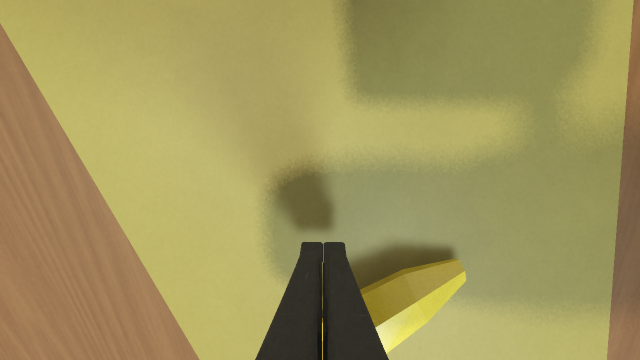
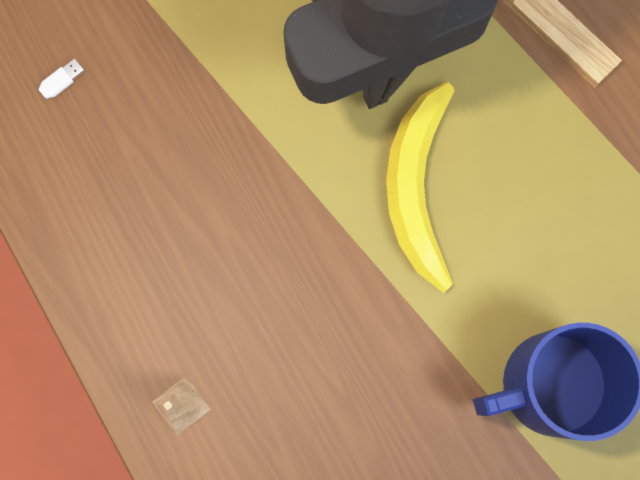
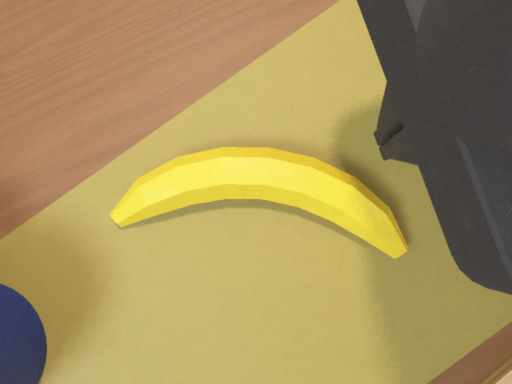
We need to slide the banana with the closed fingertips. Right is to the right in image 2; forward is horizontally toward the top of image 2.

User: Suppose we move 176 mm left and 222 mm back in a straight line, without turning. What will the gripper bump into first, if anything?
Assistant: Nothing
